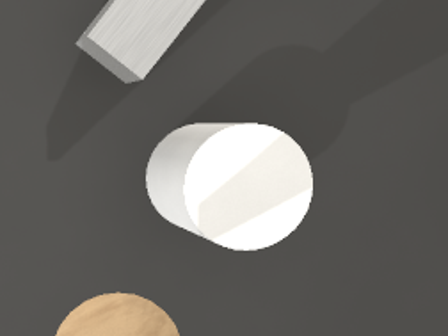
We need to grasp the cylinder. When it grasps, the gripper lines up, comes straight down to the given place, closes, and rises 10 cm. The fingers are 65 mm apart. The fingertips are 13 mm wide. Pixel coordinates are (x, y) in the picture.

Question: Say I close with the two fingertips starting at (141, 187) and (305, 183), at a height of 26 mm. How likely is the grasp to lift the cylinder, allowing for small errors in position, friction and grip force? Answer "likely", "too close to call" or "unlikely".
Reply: likely
